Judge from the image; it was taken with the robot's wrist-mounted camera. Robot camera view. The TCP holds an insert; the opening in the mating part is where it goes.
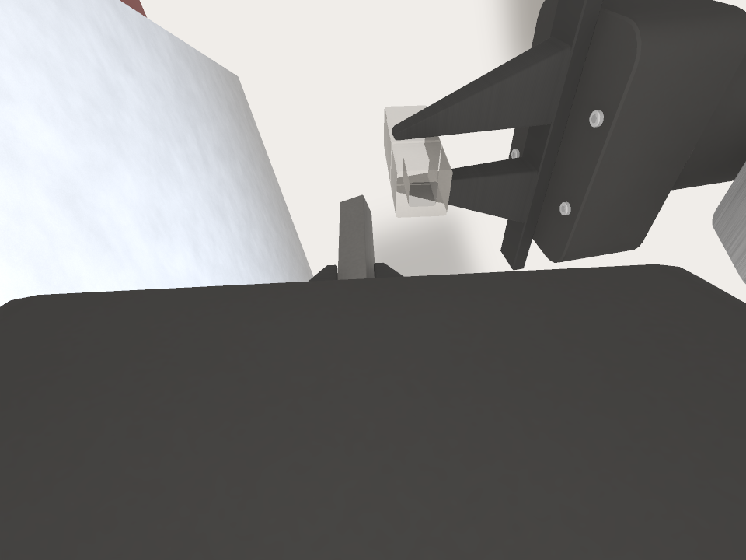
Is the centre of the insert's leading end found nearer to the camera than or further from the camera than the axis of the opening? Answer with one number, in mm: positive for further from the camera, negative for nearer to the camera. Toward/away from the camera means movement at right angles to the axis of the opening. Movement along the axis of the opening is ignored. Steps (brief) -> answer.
Tip at (355, 208), opening at (423, 194)
Gap along the axis ≈ 1.0 mm
Pushed straight in, it lands at (355, 206)
Its miss has a component of 0.5 px further from the camera
Scale that way ≈ 2.59 px/mm
Offset = 0.5 / 2.59 = 0.2 mm
So: 0.2
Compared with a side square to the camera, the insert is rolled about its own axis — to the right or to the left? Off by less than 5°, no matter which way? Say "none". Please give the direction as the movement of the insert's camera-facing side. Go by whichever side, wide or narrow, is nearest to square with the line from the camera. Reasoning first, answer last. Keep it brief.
Across its tip, its midline runs from (344, 212) to (367, 204)
Square to the camera, that would run from (343, 208) to (368, 208)
So it's rolled about 21° to the left
So: left
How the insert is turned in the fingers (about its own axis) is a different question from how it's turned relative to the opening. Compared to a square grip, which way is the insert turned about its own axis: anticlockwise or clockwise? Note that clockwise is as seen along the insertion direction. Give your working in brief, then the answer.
Across its tip, its midline runs from (344, 212) to (367, 204)
Square in the fingers, that would run from (343, 208) to (368, 208)
So it's rolled about 20° anticlockwise
So: anticlockwise
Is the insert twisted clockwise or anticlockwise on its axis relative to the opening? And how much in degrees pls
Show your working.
Across its tip, its midline runs from (344, 212) to (367, 204)
Matched to the opening, that would run from (343, 208) to (368, 208)
So it's rolled about 20° anticlockwise
So: 20° anticlockwise
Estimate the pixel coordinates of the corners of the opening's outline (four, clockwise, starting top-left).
(409, 182), (438, 181), (435, 205), (408, 207)
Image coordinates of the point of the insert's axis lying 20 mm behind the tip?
(356, 247)
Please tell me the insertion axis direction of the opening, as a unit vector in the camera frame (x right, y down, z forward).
[-0.06, -0.70, 0.71]
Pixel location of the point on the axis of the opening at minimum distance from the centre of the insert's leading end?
(423, 196)
